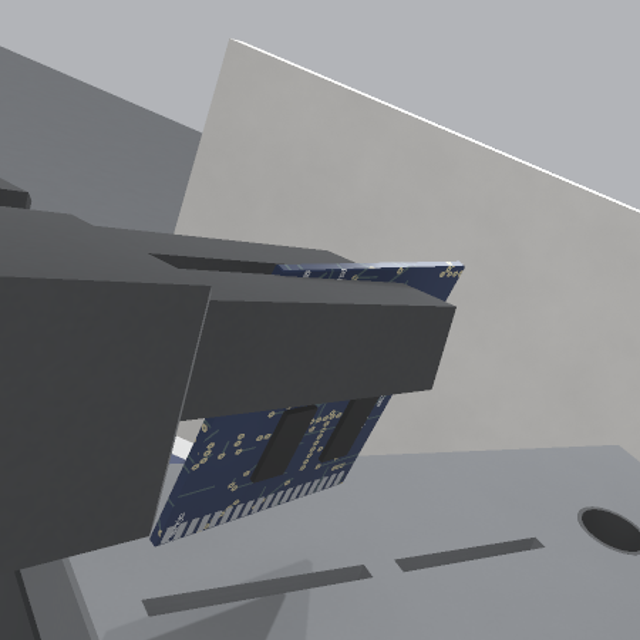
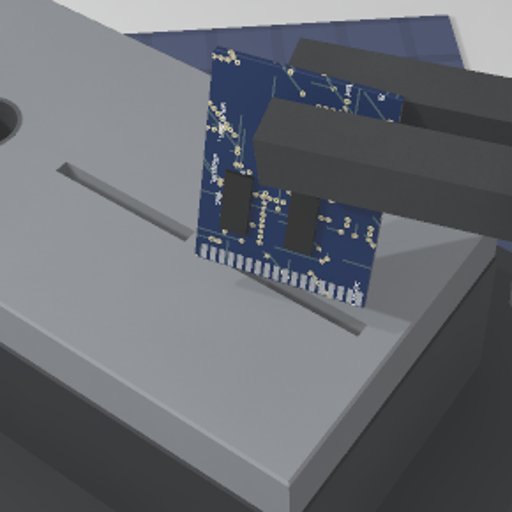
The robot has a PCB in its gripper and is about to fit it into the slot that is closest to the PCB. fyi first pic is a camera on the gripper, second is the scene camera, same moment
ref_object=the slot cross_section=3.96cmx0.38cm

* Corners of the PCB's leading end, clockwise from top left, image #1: x=148, y=540, x=336, y=478, x=341, y=484, x=154, y=547
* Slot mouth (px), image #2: x=286, y=288
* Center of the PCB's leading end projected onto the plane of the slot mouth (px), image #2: x=279, y=314
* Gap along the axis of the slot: 11.6 mm
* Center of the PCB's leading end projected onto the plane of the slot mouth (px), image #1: x=237, y=565
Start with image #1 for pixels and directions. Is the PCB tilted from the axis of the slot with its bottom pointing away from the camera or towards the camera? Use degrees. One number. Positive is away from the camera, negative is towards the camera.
10
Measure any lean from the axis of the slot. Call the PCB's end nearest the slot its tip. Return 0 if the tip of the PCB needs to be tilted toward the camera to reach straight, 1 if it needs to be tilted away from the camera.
0
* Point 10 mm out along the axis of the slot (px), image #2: x=285, y=258
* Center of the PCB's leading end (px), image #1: x=256, y=508
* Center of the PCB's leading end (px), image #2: x=279, y=279
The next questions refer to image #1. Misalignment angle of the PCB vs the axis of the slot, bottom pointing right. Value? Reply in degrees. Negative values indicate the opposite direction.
-7
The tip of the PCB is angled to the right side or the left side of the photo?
It is angled to the left side.
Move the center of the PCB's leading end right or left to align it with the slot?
Right
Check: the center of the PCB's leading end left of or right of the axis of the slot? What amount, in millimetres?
6.1 mm left
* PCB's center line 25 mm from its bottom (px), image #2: x=292, y=183
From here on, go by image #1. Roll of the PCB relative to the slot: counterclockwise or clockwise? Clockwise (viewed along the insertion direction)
Counterclockwise
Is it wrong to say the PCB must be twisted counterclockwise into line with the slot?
Yes
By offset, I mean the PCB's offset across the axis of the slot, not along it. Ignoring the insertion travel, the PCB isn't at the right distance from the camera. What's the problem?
It's too far from the camera.
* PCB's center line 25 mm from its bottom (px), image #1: x=314, y=397
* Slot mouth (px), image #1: x=268, y=587
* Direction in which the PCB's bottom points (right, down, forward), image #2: [-0.11, 0.85, 0.52]
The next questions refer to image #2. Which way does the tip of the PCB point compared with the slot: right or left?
Left
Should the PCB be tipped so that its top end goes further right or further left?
left
